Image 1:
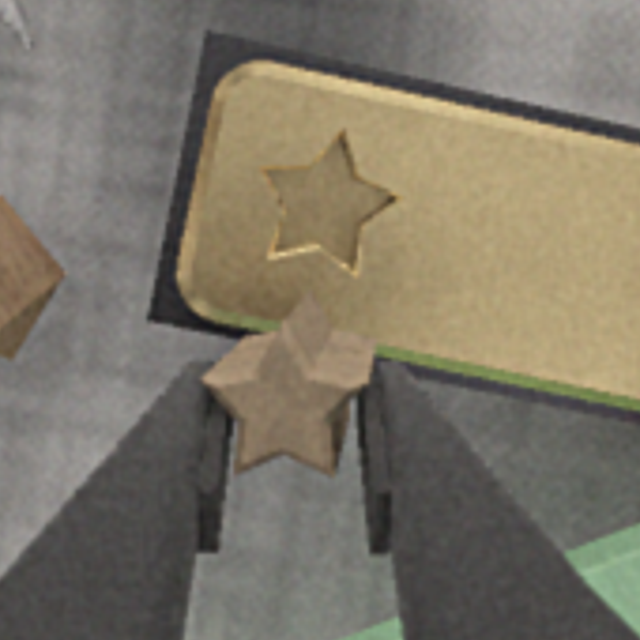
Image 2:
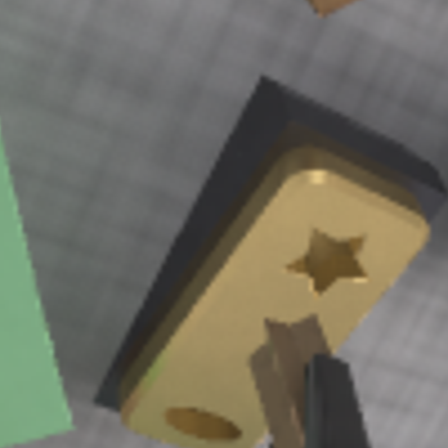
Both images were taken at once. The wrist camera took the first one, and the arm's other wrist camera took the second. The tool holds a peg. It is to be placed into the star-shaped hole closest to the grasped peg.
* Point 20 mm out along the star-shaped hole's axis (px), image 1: (338, 212)
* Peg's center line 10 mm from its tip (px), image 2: (301, 379)

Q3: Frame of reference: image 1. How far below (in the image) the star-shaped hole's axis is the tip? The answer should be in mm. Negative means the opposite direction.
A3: 15
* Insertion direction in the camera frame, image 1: [-0.04, -0.15, 0.99]
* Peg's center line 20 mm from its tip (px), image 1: (295, 386)
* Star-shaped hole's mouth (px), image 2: (330, 263)
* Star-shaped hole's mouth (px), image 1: (326, 205)

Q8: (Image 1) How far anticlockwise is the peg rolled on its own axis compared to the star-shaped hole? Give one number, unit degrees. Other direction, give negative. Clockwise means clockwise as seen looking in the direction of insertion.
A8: 12

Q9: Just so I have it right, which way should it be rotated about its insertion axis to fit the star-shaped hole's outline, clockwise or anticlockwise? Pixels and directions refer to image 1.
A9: Clockwise
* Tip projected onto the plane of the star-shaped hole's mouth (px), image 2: (263, 233)
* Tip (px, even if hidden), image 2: (287, 341)
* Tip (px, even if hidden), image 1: (310, 358)

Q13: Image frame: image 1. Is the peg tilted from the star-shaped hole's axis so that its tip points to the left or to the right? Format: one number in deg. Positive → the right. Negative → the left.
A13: 7
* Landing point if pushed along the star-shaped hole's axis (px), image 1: (298, 325)
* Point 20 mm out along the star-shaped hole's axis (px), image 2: (350, 333)

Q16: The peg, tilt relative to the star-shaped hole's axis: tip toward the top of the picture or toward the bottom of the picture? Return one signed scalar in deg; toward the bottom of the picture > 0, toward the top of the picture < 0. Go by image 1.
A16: 1

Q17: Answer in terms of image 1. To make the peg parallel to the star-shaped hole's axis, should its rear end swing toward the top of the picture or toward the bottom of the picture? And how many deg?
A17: 1° down

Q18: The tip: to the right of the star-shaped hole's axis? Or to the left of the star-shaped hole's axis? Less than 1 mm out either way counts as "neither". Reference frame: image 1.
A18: Left

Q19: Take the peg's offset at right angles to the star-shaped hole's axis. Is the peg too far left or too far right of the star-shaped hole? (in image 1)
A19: left

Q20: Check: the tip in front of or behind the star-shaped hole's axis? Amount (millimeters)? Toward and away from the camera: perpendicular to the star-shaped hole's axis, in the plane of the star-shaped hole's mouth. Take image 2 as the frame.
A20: 11 mm in front
